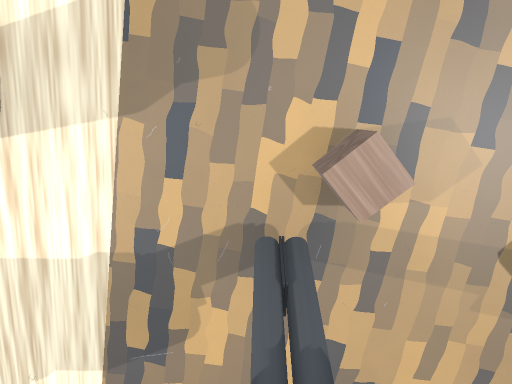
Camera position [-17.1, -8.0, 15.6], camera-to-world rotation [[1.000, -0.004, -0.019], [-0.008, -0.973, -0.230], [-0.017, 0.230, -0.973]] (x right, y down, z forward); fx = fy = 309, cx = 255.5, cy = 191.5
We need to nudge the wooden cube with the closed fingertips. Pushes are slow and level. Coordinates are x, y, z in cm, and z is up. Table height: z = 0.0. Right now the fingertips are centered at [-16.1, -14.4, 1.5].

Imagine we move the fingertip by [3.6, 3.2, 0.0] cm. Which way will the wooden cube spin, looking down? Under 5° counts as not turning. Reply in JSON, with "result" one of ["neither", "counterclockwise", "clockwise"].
{"result": "counterclockwise"}

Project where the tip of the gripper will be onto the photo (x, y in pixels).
[359, 188]

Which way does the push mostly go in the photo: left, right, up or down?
right

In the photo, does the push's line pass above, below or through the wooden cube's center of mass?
Below it

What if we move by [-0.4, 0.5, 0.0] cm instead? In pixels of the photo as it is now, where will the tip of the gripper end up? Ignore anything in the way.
[273, 242]
